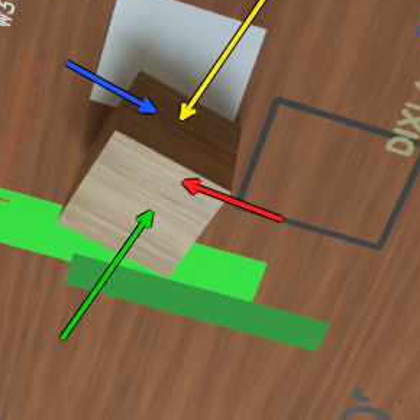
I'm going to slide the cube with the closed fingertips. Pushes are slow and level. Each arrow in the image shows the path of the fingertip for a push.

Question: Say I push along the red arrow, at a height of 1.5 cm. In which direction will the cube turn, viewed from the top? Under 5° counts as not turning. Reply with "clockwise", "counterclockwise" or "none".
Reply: none
